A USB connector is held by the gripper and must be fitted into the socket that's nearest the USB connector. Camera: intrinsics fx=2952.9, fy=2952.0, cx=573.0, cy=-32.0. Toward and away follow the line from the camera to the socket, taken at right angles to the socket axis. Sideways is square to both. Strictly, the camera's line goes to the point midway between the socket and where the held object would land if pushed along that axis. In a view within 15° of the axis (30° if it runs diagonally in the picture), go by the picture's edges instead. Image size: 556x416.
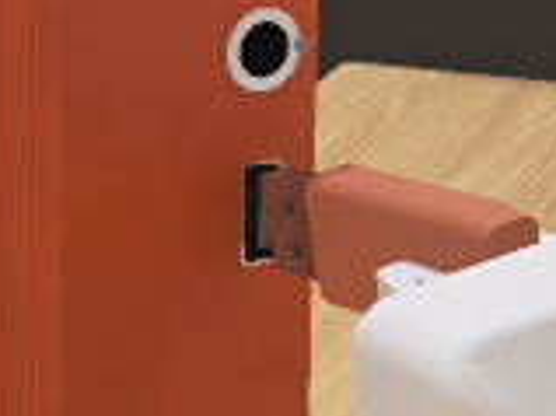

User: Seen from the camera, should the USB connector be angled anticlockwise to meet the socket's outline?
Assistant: No
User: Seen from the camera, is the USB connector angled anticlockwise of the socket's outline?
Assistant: Yes
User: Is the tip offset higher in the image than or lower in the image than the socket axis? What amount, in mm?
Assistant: higher, 0.6 mm
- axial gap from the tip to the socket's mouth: 4.0 mm
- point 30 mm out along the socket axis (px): (396, 280)
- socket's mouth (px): (261, 212)
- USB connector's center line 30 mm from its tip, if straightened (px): (419, 285)
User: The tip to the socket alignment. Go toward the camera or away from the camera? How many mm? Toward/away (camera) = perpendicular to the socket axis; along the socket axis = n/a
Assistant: toward, 0.3 mm
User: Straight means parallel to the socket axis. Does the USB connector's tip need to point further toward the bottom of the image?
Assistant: No
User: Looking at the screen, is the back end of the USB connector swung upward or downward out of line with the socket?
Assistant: upward
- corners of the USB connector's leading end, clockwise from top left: (259, 174), (290, 164), (305, 258), (274, 269)
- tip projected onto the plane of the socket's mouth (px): (265, 208)
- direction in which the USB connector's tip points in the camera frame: [-0.63, -0.09, 0.77]
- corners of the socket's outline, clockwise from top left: (245, 166), (278, 161), (277, 257), (243, 263)
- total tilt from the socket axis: 6°
